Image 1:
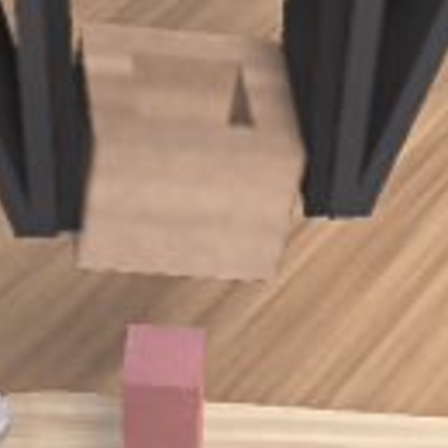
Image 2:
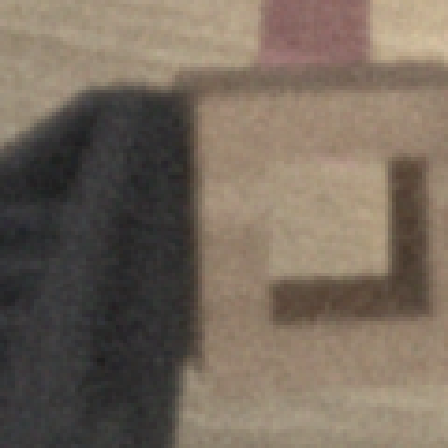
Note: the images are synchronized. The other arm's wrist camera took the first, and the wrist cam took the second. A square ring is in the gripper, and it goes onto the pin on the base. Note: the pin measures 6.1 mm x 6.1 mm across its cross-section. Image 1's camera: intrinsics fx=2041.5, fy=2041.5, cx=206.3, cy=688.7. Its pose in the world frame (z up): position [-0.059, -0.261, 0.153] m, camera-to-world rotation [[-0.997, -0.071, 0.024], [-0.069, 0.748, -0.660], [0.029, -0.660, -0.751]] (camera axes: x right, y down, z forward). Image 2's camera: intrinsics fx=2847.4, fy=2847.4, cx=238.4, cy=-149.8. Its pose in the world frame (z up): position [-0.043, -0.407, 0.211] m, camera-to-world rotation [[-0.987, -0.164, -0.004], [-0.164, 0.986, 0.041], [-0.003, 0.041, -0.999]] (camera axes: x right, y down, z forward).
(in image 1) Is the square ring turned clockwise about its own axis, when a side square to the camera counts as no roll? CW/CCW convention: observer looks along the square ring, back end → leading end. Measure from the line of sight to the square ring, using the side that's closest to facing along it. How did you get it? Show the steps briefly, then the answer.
Across its leading end, its midline runs from x=68, y=208 to x=263, y=223
Square to the camera, that would run from x=68, y=195 to x=264, y=236
So it's rolled about 12° anticlockwise
So: no
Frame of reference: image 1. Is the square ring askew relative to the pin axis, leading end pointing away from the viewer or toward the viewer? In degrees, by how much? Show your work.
If it were straight, the square ring would be seen about 44° from end-on
It's seen about 55° from end-on
Its back end leans 55 - 44 = 11° away from the viewer, so its leading end points toward the viewer
So: toward, 11°
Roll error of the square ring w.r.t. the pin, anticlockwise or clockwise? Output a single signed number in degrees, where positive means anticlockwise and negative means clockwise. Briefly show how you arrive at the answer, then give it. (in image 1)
Across its leading end, its midline runs from x=68, y=208 to x=263, y=223
Matched to the pin, that would run from x=68, y=198 to x=264, y=233
So it's rolled about 10° anticlockwise
So: 10
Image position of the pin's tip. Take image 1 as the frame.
x=163, y=355
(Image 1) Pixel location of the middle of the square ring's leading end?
x=166, y=216
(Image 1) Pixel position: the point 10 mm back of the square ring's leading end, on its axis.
x=190, y=96
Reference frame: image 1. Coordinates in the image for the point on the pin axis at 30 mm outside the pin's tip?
x=162, y=57
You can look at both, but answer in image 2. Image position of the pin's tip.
x=310, y=108
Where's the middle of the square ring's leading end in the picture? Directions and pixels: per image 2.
x=312, y=201
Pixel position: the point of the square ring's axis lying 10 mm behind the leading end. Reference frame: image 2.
x=347, y=238
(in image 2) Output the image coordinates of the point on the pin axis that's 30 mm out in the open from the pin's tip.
x=304, y=307
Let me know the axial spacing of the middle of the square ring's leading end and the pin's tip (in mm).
15.4 mm
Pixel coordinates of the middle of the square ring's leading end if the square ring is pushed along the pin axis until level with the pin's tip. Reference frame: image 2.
x=314, y=109
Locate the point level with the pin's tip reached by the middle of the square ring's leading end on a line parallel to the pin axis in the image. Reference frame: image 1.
x=167, y=355
